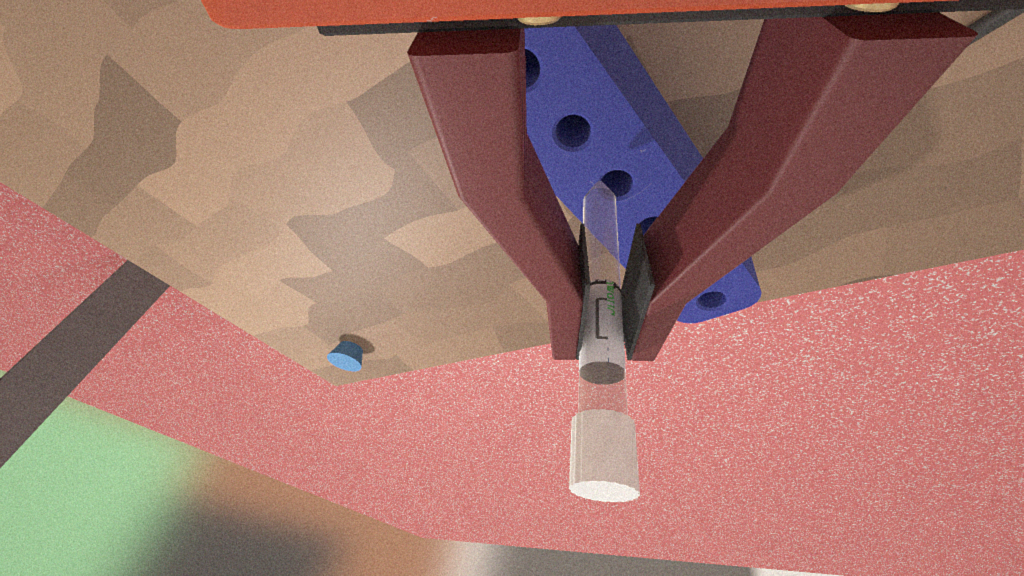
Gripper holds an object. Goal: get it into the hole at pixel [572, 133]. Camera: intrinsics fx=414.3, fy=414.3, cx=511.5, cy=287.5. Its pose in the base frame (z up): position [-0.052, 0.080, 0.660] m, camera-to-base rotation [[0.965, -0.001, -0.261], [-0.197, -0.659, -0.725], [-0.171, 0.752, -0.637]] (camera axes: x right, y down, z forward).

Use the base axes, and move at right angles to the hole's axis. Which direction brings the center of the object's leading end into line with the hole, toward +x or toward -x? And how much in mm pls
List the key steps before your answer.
Move to the right ≈ -11.6 mm, along [0.99, -0.16, 0.00]
Move away from the viewer ≈ -14.4 mm, along [-0.16, -0.99, 0.00]
x: -11.6 × 0.99 + -14.4 × -0.16 = -9.2 mm
So: 9.2 mm -x
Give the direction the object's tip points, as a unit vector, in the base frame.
[-0.04, 0.00, -1.00]
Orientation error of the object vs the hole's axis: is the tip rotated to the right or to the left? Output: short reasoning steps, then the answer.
Tip at [599, 184]
50 mm back along its center line: [600, 283]
If it were straight, that would be at [593, 283]
The difference has a component of 7.7 px to the right
At about 3.43 px/mm, that's 7.7 / 3.43 = 2.2 mm
Its back end leans asin(2.2 / 50) = 3° that way, so its tip points to the left
So: Left
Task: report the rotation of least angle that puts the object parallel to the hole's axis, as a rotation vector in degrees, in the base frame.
[0, -3, 0]
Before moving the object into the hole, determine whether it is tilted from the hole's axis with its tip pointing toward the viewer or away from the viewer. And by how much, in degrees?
0°
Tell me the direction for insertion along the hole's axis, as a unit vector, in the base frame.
[0.00, 0.00, -1.00]
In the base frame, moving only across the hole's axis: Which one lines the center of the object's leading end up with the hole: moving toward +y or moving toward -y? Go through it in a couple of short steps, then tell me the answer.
Move to the right ≈ -11.6 mm, along [0.99, -0.16, 0.00]
Move away from the viewer ≈ -14.4 mm, along [-0.16, -0.99, 0.00]
y: -11.6 × -0.16 + -14.4 × -0.99 = 16.1 mm
So: +y
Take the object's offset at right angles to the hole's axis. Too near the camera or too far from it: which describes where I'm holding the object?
Too far from it.
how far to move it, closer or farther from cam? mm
closer, 14.4 mm
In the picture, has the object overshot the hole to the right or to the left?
It has overshot to the right.
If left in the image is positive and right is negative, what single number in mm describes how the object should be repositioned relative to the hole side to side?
+11.6 mm
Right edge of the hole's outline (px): [590, 133]
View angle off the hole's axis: 29°
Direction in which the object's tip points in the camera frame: [0.13, -0.75, 0.65]
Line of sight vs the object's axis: 35°
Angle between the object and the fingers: 90°
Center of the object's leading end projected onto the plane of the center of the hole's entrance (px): [600, 169]
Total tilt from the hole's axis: 3°
